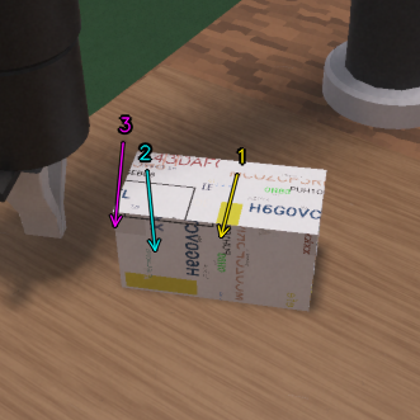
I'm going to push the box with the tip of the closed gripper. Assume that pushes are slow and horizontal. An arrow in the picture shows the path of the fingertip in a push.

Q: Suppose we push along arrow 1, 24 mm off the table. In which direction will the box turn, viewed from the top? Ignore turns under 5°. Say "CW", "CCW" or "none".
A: none

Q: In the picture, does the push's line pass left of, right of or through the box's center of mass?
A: Through it

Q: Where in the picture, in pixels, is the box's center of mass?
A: [221, 230]

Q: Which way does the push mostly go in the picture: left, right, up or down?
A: down
